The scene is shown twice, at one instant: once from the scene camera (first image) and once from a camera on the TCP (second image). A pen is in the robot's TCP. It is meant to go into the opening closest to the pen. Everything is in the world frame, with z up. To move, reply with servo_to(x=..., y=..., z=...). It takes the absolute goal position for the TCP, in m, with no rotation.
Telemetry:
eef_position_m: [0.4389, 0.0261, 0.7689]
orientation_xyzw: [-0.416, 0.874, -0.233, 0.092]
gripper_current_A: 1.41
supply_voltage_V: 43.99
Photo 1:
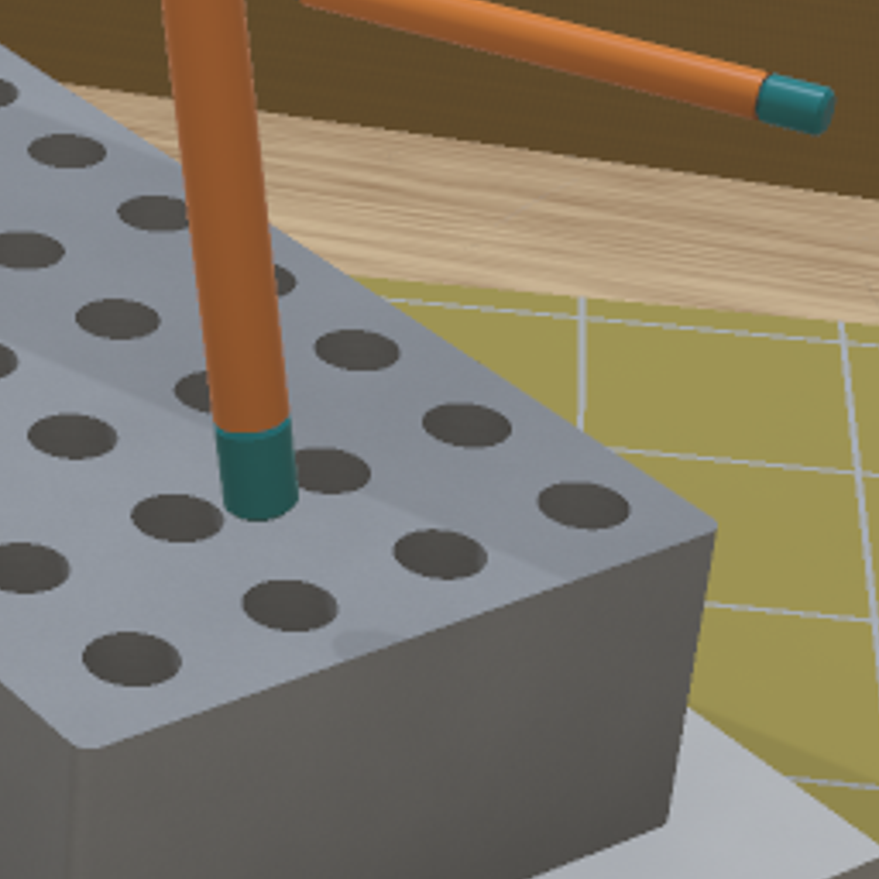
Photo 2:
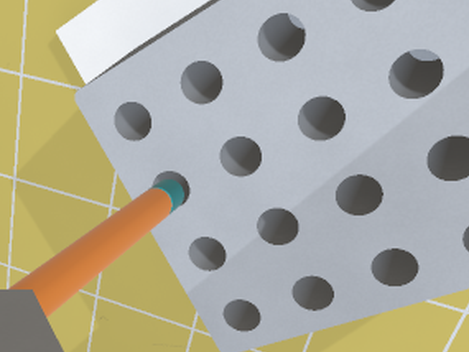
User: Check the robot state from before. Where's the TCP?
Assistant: [0.4389, 0.0261, 0.7689]
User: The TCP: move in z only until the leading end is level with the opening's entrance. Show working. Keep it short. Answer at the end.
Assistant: Now at [0.4389, 0.0261, 0.7689]
Move by [0.0000, 0.0000, -0.0116]
x: 0.4389 + 0.0000 = 0.4389
y: 0.0261 + 0.0000 = 0.0261
z: 0.7689 - 0.0116 = 0.7573
=> servo_to(x=0.4389, y=0.0261, z=0.7573)
